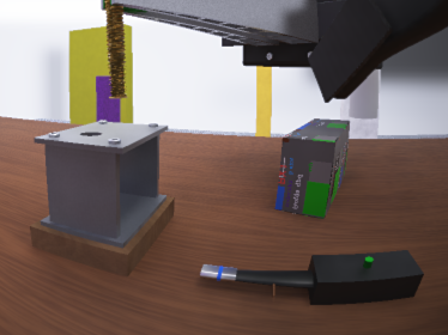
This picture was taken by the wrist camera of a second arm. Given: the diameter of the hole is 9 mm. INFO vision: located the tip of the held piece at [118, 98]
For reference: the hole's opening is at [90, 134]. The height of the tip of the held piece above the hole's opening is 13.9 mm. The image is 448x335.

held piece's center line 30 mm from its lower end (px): [115, 25]
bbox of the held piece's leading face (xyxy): [109, 97, 127, 98]
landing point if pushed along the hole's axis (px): [118, 131]
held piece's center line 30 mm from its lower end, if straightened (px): [117, 25]
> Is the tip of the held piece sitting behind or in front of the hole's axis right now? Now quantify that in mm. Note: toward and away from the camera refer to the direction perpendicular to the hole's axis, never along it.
Unclear from this view: somewhere between 1 mm behind and 12 mm behind. A closer look or another angle would help.
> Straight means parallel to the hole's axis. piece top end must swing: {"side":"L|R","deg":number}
{"side":"R","deg":2}
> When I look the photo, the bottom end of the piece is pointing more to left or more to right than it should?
right
